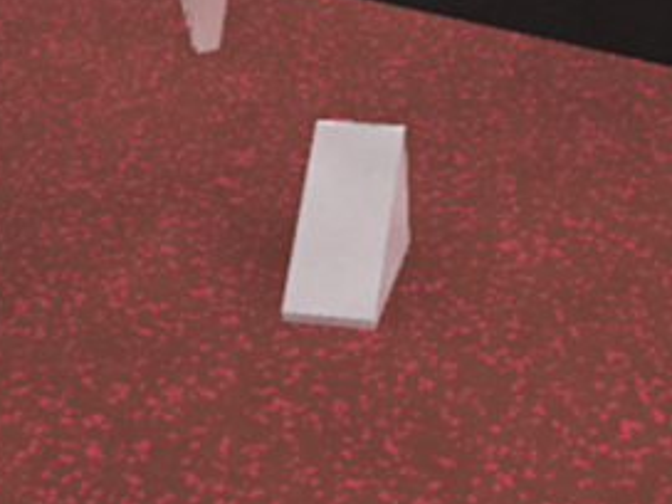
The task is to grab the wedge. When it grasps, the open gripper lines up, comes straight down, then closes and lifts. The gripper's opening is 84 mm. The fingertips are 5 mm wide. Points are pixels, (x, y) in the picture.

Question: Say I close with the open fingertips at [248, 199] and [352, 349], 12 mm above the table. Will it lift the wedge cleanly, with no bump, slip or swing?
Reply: No.
